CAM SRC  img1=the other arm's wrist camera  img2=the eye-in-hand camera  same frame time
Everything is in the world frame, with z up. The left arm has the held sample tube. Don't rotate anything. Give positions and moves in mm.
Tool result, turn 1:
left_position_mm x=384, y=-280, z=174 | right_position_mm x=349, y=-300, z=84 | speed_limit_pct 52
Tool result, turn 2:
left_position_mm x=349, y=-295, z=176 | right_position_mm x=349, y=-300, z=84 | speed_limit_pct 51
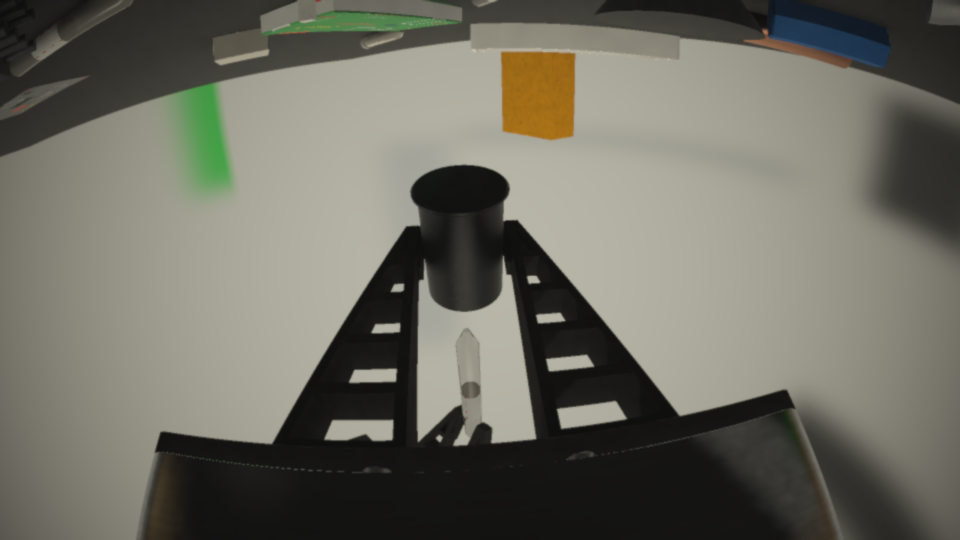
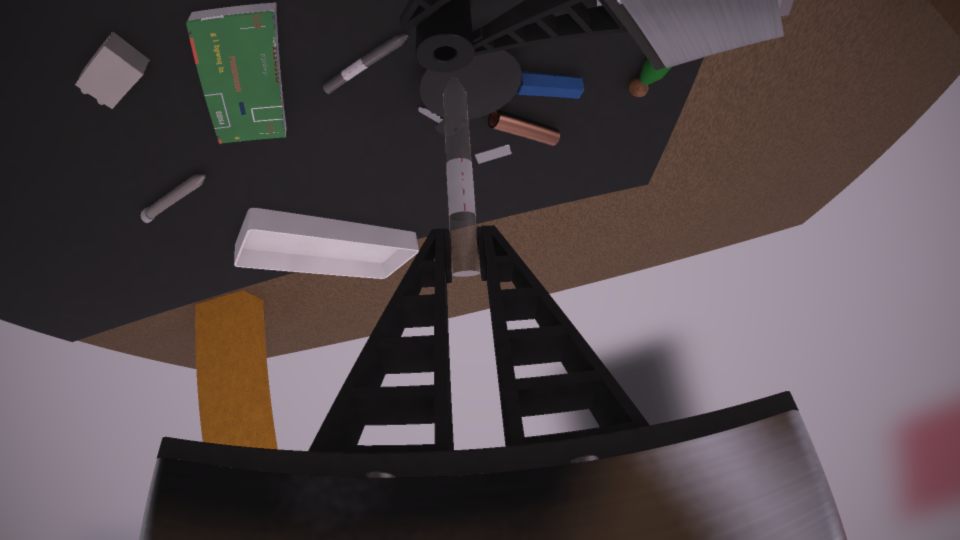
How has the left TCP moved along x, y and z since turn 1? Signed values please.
x=-35, y=-15, z=2
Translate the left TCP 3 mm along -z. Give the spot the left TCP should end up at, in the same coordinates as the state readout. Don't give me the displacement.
x=349, y=-295, z=173
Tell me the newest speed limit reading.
51%
